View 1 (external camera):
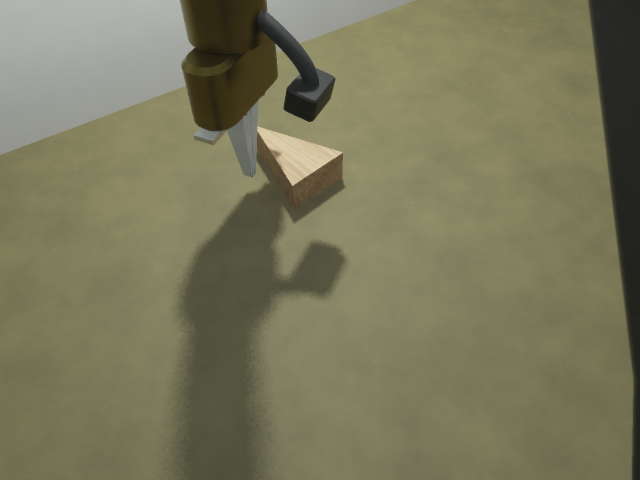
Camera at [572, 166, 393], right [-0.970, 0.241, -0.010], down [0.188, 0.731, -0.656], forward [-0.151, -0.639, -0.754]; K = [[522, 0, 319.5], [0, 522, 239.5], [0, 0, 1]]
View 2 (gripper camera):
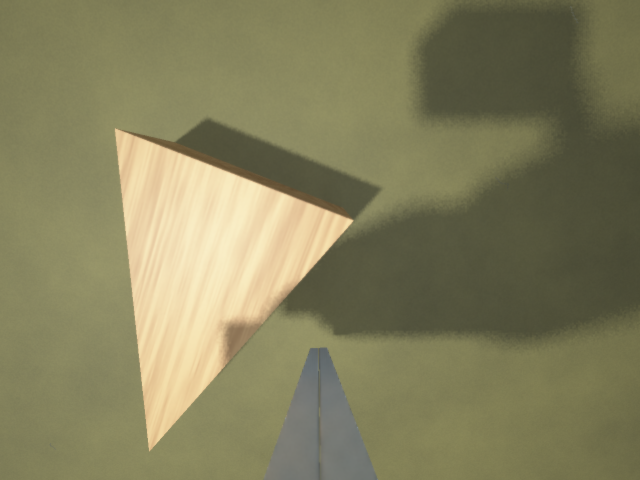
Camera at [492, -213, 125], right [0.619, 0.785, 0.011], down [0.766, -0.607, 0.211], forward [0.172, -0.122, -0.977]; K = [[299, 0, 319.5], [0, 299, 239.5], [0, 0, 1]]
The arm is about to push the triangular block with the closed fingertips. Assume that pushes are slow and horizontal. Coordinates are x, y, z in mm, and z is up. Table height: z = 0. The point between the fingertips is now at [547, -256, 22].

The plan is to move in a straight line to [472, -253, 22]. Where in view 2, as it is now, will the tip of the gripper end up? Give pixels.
[190, 200]

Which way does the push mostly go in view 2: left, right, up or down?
up

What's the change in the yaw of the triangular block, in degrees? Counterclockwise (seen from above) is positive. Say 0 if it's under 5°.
41
